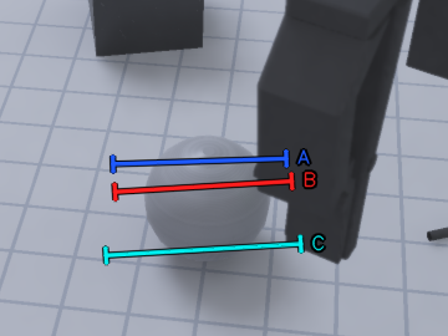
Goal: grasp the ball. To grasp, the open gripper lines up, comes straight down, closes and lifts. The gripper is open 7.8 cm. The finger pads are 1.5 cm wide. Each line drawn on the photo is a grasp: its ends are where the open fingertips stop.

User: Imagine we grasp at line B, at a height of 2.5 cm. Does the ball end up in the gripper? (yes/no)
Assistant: yes
